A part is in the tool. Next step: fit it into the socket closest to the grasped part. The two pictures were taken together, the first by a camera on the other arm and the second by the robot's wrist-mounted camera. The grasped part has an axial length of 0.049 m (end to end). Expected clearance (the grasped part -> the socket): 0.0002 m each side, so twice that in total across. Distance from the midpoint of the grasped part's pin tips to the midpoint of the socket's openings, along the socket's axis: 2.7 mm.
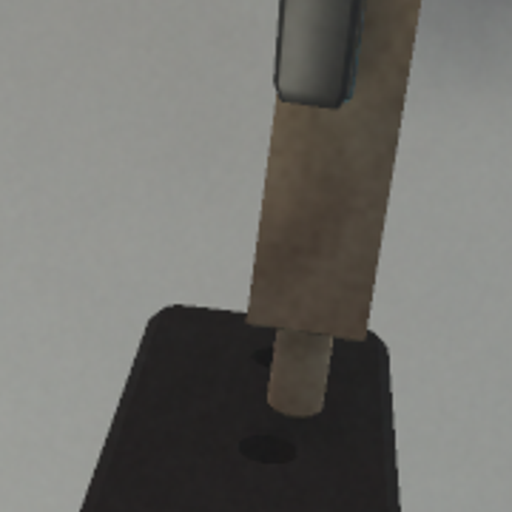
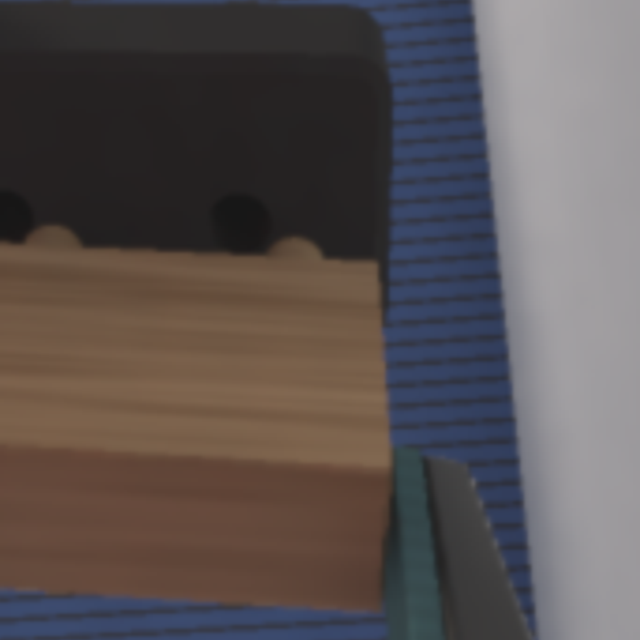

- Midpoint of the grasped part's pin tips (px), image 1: [300, 362]
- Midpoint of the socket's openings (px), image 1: [273, 400]
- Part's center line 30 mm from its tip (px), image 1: [337, 118]
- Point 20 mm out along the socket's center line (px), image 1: [293, 236]
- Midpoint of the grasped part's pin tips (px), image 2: [173, 257]
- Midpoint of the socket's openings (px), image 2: [120, 221]
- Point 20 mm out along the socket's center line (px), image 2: [99, 303]
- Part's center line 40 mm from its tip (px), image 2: [134, 463]
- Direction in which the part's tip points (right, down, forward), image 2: [0.07, -0.27, 0.96]
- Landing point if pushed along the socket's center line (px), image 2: [175, 247]
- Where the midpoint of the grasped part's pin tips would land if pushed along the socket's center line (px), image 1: [298, 383]

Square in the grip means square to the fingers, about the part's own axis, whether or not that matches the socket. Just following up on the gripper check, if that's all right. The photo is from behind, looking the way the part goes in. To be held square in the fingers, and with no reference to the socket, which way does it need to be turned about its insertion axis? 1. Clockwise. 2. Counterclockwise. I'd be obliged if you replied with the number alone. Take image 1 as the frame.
1

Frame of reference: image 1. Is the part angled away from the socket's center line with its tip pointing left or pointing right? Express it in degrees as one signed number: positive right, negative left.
-1

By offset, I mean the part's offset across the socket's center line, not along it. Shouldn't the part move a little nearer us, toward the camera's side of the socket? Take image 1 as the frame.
Yes

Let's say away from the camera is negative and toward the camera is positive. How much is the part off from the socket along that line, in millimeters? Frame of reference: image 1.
-5.7 mm

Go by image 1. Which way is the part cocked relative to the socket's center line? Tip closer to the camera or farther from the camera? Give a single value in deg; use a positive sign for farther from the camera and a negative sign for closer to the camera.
1

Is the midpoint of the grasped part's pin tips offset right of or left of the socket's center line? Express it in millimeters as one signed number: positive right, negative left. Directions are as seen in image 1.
2.6

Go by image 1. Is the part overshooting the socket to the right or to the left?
right

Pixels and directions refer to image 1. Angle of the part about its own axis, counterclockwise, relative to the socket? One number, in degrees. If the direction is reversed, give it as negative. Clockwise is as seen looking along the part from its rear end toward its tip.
-2

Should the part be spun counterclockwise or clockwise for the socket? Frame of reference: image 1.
Counterclockwise

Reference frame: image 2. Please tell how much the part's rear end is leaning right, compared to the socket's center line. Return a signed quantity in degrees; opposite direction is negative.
0
